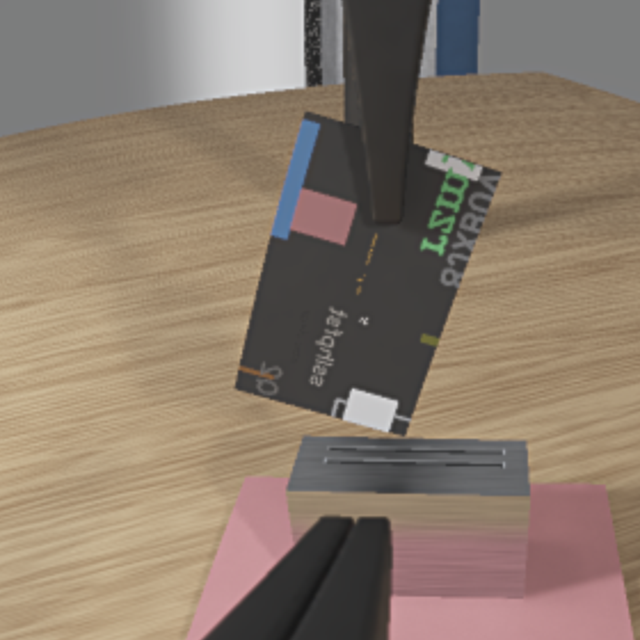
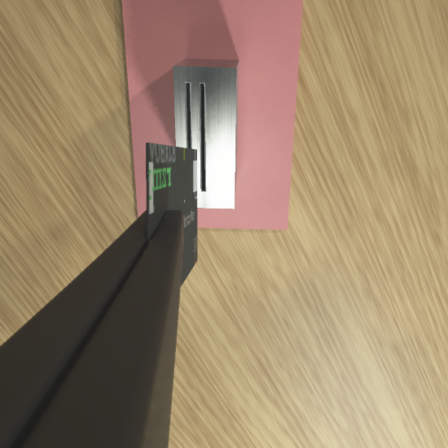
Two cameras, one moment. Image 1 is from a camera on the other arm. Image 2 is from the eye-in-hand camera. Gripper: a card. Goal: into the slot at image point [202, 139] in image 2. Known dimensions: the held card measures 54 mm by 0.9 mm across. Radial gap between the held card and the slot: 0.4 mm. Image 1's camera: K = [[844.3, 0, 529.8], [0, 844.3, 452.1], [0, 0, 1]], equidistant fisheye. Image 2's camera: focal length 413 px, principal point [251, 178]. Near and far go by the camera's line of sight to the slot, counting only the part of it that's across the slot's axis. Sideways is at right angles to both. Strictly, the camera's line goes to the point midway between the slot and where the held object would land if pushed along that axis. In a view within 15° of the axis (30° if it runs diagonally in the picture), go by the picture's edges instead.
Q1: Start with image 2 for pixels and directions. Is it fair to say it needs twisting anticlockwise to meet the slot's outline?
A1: No
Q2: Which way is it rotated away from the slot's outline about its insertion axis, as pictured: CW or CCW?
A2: CCW
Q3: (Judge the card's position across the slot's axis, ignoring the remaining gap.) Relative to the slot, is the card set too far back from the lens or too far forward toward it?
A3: Too far back from the lens, 27.4 mm.
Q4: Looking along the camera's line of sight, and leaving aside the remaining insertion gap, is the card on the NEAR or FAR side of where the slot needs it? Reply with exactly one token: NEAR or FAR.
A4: FAR
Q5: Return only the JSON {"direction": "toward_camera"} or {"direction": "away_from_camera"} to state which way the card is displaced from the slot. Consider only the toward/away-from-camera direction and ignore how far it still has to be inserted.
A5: {"direction": "away_from_camera"}
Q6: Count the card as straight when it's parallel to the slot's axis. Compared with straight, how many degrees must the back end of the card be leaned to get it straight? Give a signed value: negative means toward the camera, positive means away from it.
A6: +17°
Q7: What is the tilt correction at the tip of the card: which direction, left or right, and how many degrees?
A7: Left, 7°
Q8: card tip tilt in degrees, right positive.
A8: 7
